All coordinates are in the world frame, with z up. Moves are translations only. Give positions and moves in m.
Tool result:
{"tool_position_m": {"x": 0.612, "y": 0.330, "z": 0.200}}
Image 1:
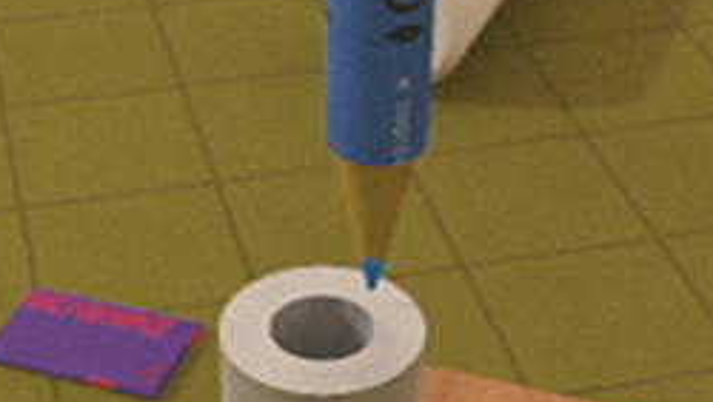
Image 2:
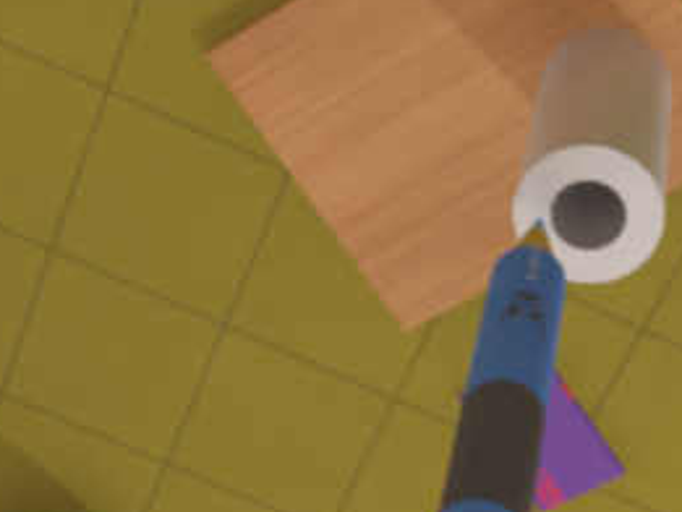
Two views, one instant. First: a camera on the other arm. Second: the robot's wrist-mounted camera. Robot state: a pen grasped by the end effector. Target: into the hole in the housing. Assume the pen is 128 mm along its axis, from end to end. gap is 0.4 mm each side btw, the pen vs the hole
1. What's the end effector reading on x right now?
0.612

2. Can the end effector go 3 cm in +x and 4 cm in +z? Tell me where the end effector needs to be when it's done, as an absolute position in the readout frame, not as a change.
{"x": 0.642, "y": 0.330, "z": 0.240}
